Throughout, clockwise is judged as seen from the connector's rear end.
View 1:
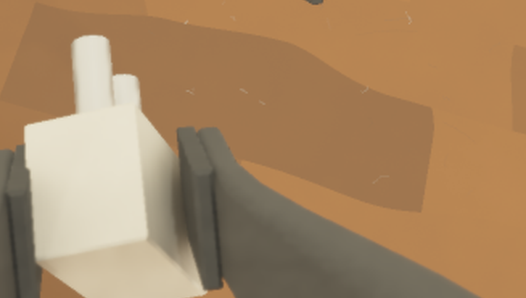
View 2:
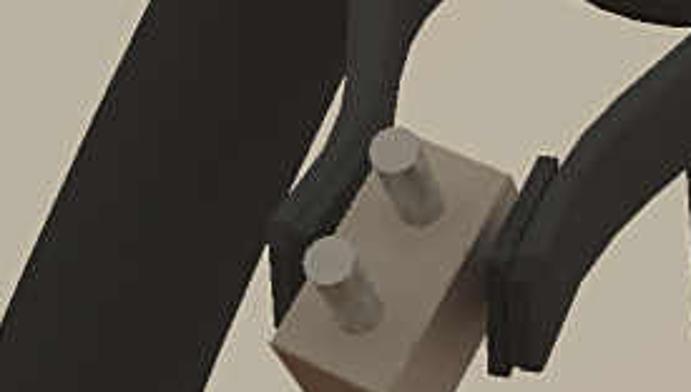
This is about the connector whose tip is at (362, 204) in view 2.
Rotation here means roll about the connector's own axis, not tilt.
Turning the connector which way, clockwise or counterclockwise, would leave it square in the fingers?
Clockwise

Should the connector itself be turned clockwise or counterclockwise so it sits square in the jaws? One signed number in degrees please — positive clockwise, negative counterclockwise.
16.4

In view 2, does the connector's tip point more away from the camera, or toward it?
Toward
